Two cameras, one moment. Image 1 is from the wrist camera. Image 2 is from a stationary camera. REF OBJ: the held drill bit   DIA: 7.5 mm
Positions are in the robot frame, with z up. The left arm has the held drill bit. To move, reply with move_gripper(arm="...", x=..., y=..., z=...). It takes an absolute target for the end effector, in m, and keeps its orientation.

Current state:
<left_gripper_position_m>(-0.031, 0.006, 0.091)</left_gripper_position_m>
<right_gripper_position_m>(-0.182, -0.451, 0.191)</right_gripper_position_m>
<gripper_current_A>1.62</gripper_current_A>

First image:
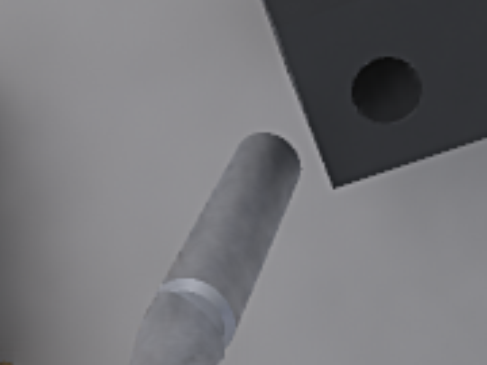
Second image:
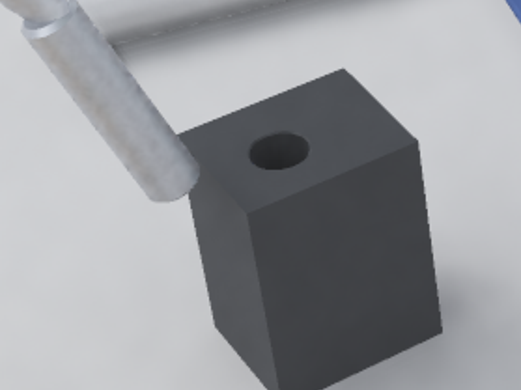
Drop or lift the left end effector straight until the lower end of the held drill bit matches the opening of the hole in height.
move_gripper(arm="left", x=-0.031, y=0.006, z=0.088)
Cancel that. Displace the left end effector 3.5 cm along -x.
move_gripper(arm="left", x=-0.066, y=0.006, z=0.091)
